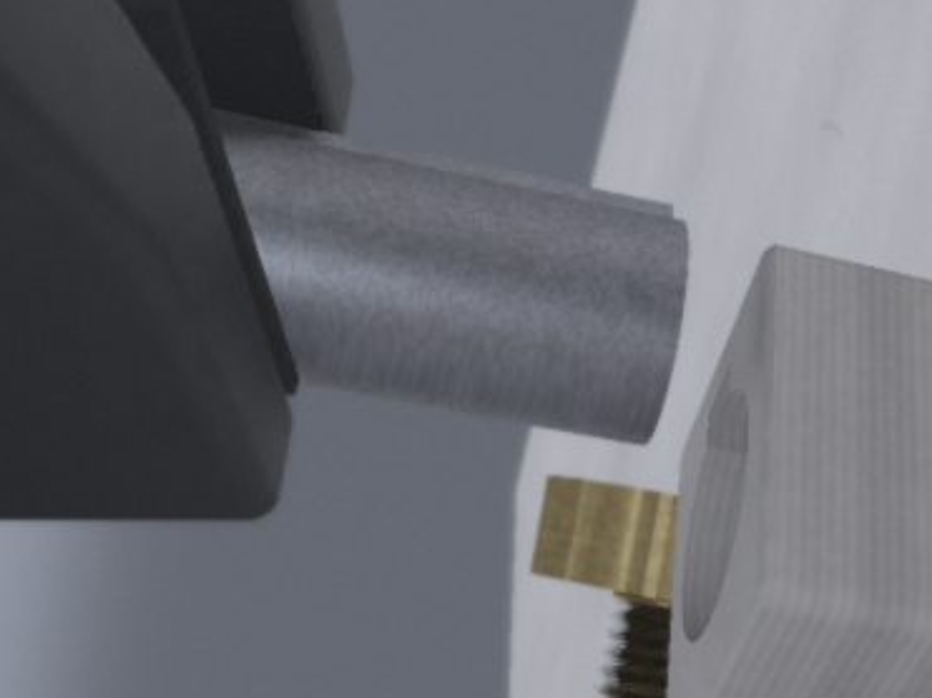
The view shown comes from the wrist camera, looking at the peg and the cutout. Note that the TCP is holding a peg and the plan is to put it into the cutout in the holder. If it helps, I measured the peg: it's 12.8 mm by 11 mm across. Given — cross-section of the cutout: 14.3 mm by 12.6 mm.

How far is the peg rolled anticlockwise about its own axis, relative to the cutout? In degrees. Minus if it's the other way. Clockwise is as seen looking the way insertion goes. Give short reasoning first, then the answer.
Across its tip, its midline runs from [658, 436] to [666, 237]
Matched to the cutout, that would run from [658, 436] to [666, 237]
So it's rolled about 0°
So: 0
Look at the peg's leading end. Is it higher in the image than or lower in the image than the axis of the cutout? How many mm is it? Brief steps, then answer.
Tip at [662, 333], cutout at [714, 515]
Gap along the axis ≈ 3.9 mm
Pushed straight in, it lands at [739, 350]
Its miss has a component of 166.7 px toward the top of the picture
Scale that way ≈ 20.64 px/mm
Offset = 166.7 / 20.64 = 8.1 mm
So: higher, 8.1 mm
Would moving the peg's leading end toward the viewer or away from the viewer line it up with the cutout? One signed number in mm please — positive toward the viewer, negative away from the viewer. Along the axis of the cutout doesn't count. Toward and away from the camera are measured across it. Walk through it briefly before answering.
Tip at [662, 333], cutout at [714, 515]
Gap along the axis ≈ 3.9 mm
Pushed straight in, it lands at [739, 350]
Its miss has a component of 6.8 px away from the viewer
Scale that way ≈ 3.74 px/mm
Offset = 6.8 / 3.74 = 1.8 mm
So: 1.8
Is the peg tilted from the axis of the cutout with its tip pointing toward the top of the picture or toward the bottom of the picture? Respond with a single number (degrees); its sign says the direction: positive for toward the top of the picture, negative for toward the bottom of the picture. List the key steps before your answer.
Tip at [662, 333]
10 mm back along its center line: [455, 293]
If it were straight, that would be at [456, 289]
The difference has a component of 4.5 px toward the bottom of the picture
At about 21.38 px/mm, that's 4.5 / 21.38 = 0.2 mm
Its tail end leans asin(0.2 / 10) = 1° that way, so its tip points toward the top of the picture
So: 1
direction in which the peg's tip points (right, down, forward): [0.95, 0.14, 0.26]
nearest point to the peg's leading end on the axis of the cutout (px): [636, 500]
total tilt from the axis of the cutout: 1 deg
